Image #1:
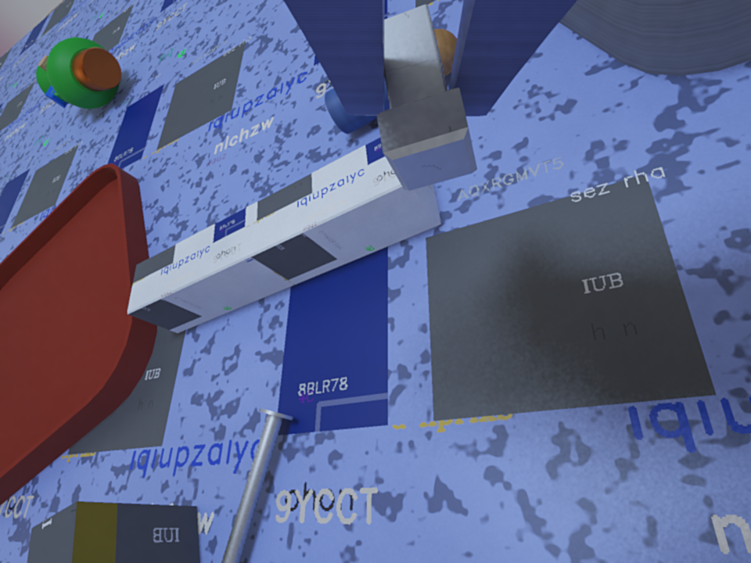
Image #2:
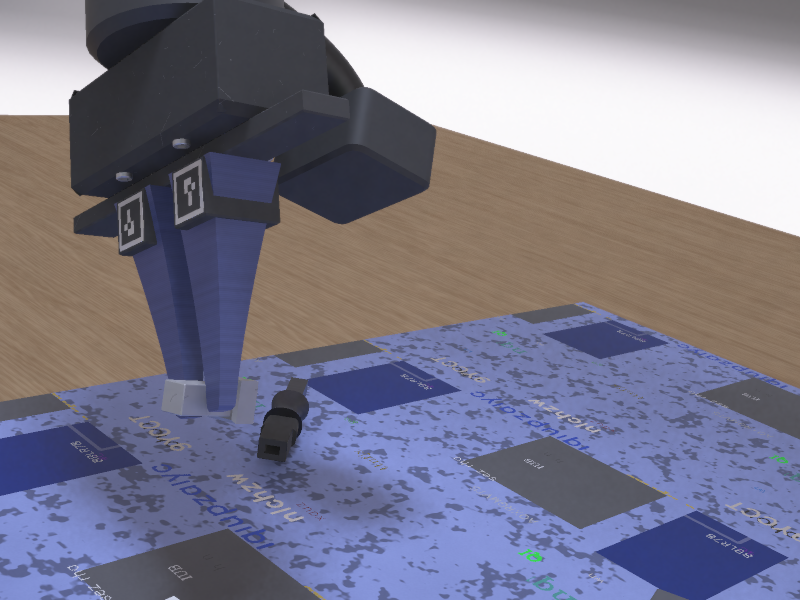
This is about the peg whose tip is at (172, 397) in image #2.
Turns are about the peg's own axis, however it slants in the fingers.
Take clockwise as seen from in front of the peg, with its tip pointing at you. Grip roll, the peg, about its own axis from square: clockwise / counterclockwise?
clockwise
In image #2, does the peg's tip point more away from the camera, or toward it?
toward
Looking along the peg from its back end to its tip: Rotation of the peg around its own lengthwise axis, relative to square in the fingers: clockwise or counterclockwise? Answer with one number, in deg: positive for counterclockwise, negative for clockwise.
16
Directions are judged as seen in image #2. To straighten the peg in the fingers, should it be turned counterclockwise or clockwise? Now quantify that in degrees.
16° counterclockwise
